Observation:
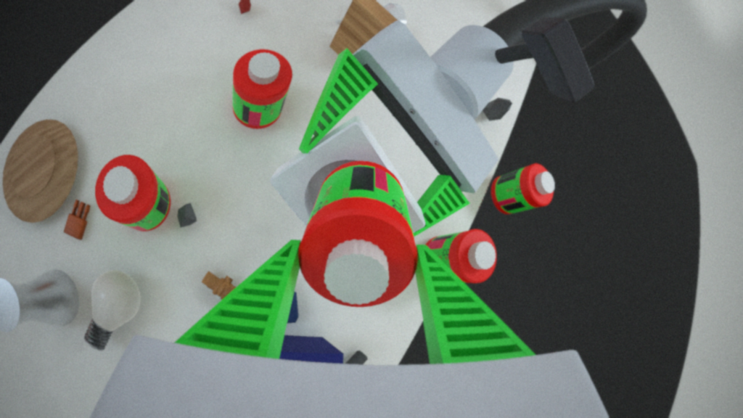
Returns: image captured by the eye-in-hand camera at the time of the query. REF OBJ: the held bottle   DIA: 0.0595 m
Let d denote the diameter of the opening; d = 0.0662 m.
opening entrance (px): (348, 202)
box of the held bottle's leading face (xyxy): [322, 162, 401, 235]
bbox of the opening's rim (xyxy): [304, 159, 393, 240]
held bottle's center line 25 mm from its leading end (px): (360, 217)
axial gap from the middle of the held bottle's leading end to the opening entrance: 12.0 mm
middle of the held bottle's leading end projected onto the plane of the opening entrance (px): (362, 193)
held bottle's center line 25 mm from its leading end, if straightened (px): (360, 218)
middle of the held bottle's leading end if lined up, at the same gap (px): (347, 210)

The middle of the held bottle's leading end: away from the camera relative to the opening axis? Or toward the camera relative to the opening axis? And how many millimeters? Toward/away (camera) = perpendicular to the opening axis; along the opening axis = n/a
7.9 mm toward

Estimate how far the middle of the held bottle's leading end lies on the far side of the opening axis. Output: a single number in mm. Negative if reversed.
-7.9
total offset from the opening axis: 12.0 mm
